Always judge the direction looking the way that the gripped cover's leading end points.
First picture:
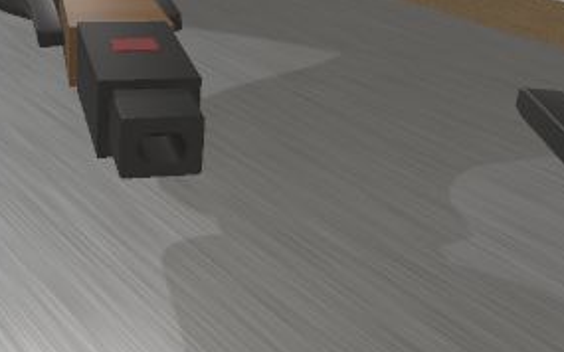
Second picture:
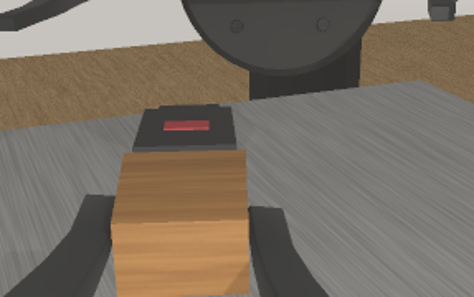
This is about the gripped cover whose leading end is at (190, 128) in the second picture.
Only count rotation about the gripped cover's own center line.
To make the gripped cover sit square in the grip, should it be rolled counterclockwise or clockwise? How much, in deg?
6.2° clockwise
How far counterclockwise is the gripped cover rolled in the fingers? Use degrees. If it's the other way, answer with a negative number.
6.2
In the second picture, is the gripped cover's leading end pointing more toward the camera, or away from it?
Away
